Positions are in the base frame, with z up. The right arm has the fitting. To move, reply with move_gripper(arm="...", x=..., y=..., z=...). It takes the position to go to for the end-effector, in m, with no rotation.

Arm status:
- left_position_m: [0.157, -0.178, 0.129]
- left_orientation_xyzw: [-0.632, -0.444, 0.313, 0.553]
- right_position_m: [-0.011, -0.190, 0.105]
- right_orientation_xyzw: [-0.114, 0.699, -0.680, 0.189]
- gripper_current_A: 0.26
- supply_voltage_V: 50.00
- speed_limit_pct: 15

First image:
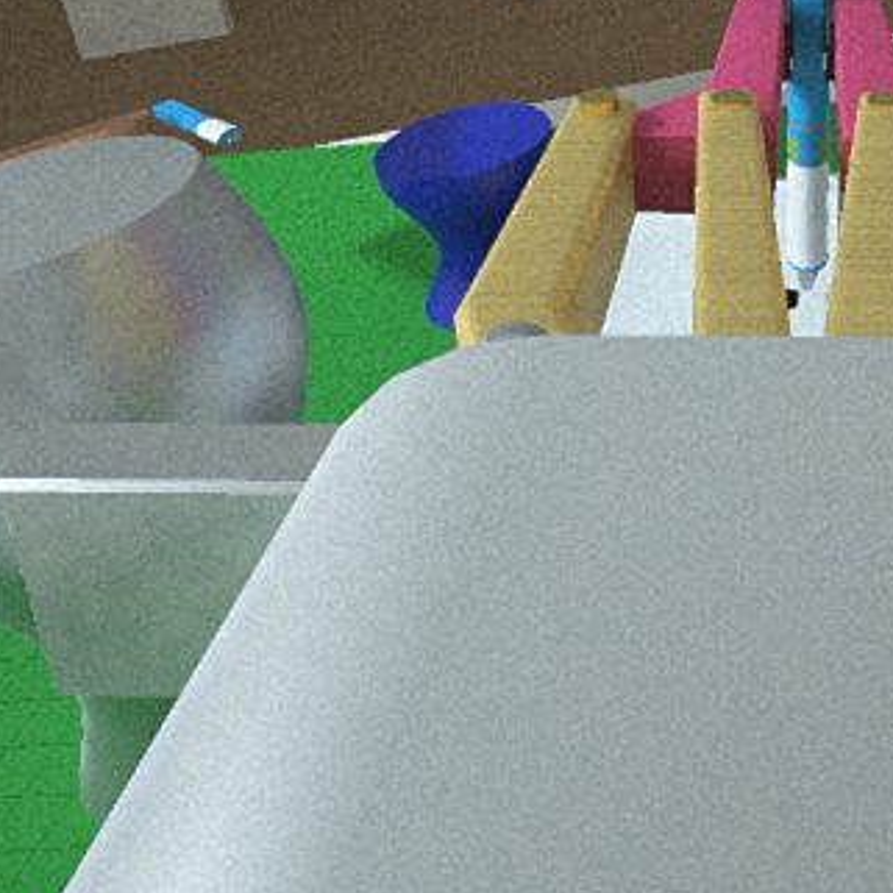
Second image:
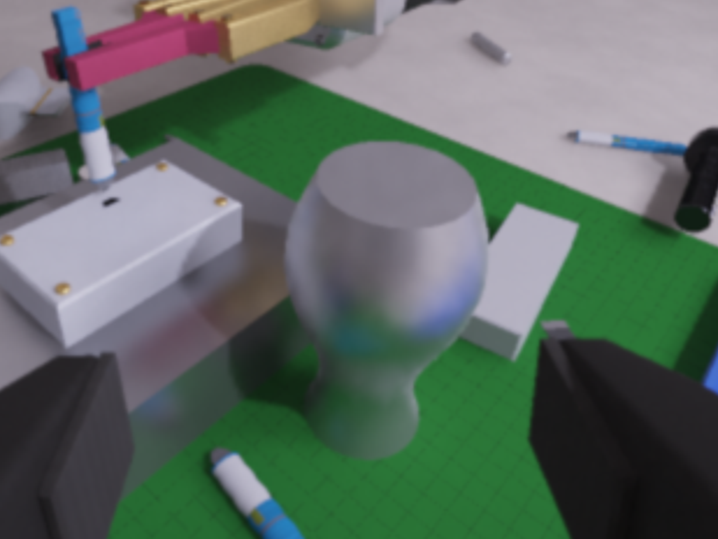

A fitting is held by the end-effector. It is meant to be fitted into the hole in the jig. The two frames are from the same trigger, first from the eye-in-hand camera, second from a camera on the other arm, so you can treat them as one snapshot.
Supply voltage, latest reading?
50.00 V
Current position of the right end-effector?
[-0.011, -0.190, 0.105]
